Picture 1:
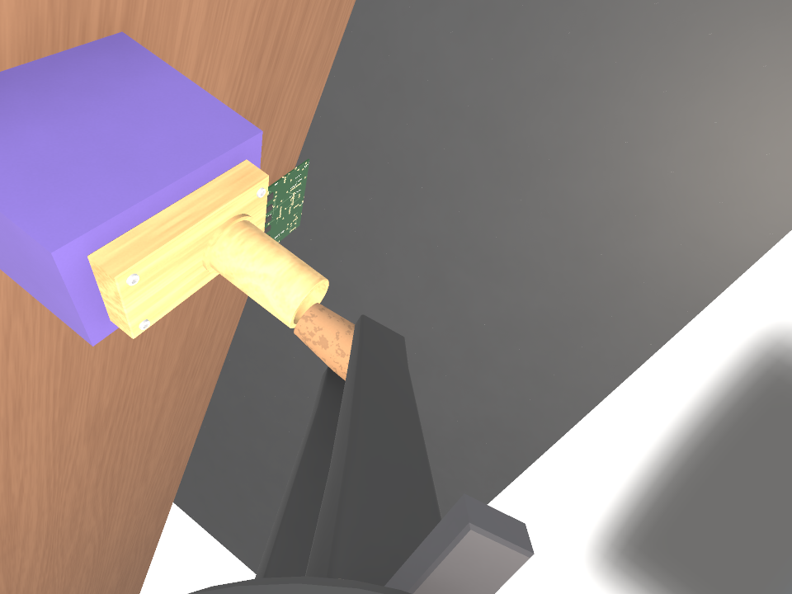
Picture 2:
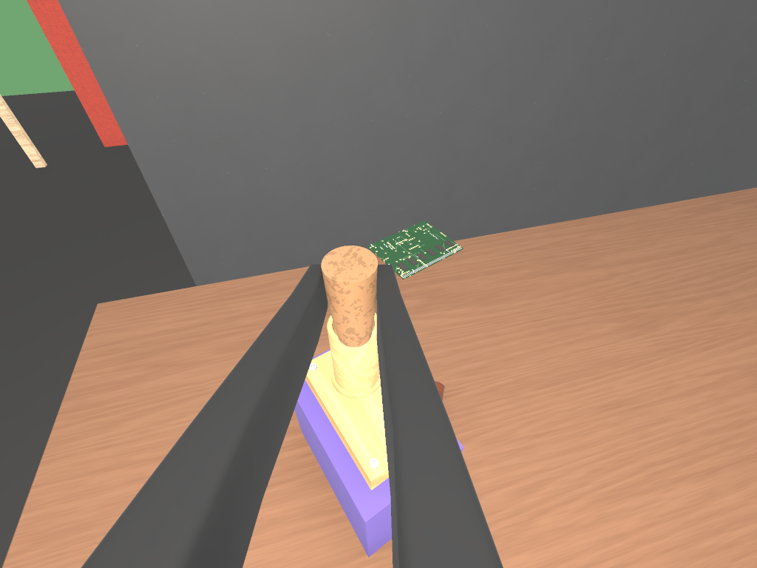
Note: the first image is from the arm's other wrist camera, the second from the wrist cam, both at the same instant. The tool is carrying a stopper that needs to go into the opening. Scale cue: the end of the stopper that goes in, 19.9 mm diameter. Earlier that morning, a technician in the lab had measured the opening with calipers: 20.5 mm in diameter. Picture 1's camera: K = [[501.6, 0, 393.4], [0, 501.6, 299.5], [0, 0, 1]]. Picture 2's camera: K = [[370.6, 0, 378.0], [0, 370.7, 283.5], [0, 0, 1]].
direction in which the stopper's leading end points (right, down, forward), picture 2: [0.00, 0.71, 0.70]
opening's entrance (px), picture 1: [310, 304]
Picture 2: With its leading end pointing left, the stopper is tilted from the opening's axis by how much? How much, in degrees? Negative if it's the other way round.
0.0
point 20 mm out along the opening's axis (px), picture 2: [351, 294]
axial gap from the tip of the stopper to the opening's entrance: 4.6 mm
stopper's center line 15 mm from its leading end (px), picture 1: [336, 340]
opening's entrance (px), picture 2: [353, 323]
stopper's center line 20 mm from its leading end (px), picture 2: [352, 303]
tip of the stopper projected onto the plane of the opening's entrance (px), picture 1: [297, 311]
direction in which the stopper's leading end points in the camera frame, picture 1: [-0.80, -0.59, 0.14]
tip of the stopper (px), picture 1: [306, 318]
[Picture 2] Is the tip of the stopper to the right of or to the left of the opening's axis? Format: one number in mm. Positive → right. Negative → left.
0.2
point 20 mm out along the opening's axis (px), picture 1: [347, 333]
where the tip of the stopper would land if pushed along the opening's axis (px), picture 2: [355, 339]
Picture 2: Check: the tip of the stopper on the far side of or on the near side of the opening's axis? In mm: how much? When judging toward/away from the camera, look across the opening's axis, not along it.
near side, 9.6 mm
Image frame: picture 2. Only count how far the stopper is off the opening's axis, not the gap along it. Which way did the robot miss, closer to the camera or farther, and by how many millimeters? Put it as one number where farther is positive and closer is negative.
-9.6 mm
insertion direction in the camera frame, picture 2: [0.00, 0.71, 0.70]
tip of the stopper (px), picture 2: [354, 333]
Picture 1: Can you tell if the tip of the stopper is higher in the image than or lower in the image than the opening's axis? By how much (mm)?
lower, 5.3 mm
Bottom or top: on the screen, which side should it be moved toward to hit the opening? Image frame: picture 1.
top
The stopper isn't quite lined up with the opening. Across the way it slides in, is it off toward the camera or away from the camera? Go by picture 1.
toward
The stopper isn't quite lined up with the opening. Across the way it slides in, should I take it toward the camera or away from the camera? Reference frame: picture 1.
away
